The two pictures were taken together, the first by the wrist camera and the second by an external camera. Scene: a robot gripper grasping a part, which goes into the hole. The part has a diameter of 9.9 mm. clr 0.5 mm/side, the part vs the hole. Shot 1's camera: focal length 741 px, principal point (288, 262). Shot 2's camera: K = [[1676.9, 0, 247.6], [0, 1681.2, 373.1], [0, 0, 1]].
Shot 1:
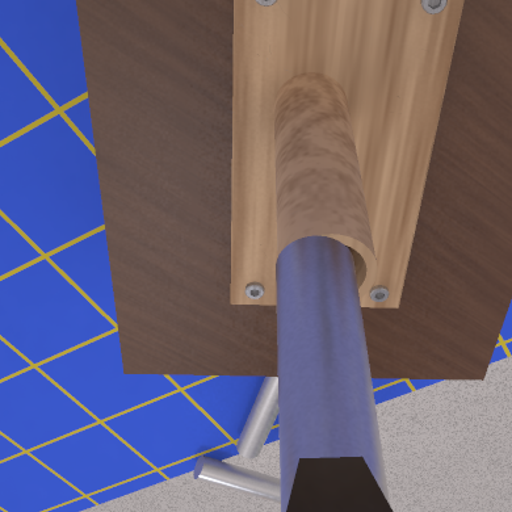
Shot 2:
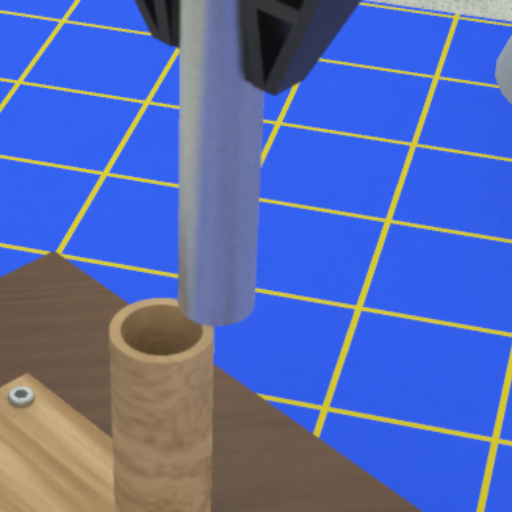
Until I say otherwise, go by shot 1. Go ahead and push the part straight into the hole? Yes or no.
No. Move the part 1.6 mm right and 7.8 mm away from the camera. Then guide it straight in.
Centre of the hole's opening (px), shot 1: (327, 273)
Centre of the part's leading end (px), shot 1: (315, 266)
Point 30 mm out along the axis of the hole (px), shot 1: (346, 454)
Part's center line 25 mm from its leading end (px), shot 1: (328, 429)
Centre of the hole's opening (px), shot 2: (161, 329)
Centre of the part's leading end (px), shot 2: (216, 302)
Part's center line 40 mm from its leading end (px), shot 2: (223, 20)
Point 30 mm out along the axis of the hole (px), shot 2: (160, 134)
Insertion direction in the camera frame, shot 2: [-0.03, 0.77, 0.64]
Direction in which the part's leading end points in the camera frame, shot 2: [-0.03, 0.76, 0.64]
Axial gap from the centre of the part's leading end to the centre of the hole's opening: 7.5 mm
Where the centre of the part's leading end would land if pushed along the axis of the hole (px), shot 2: (215, 347)
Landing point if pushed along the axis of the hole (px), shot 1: (312, 230)
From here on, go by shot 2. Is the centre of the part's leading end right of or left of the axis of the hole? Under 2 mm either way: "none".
Right
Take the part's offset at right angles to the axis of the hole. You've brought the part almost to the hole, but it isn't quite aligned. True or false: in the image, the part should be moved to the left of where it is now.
True
